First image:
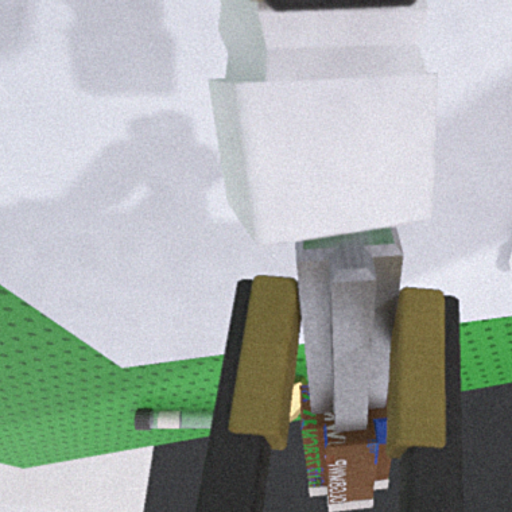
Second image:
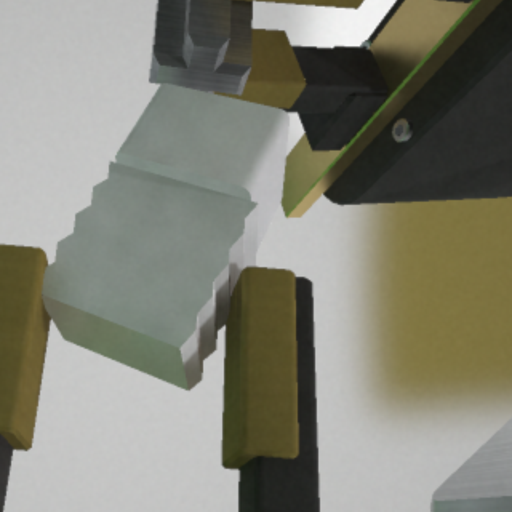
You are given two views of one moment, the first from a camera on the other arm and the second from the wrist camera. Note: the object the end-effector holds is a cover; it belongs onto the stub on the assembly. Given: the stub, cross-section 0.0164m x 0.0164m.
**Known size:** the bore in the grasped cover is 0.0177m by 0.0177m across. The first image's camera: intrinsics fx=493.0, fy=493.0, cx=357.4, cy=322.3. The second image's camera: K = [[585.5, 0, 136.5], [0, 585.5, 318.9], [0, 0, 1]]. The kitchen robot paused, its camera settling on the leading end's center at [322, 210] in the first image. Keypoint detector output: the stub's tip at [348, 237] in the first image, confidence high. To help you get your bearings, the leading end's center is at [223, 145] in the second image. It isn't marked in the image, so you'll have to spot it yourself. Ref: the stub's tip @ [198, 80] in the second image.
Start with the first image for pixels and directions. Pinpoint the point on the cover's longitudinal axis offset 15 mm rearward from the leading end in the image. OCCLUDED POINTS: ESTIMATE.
[313, 82]
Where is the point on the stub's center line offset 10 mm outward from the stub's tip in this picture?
[348, 181]
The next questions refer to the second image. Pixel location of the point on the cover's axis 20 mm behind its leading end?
[173, 236]
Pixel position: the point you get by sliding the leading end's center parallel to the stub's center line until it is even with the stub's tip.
[225, 101]
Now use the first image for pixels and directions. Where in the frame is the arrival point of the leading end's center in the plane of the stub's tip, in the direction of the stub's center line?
[324, 264]
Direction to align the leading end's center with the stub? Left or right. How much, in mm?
4 mm right
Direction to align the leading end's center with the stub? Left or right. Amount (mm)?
4 mm right
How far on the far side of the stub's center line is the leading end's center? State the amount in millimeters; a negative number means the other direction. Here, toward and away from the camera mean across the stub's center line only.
-6
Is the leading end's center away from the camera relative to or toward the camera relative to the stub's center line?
Toward
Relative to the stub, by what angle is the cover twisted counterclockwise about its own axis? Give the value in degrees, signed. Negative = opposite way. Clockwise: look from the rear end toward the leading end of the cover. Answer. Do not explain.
15.5
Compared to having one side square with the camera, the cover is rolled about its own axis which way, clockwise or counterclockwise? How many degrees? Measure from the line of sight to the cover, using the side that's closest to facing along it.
17.4 degrees counterclockwise
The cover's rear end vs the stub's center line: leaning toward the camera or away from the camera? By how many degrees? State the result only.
21.7 degrees away
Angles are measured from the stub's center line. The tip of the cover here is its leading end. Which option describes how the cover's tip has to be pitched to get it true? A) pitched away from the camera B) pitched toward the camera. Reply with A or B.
A
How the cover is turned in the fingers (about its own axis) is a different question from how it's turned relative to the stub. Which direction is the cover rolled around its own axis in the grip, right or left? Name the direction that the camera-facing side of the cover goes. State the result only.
Right
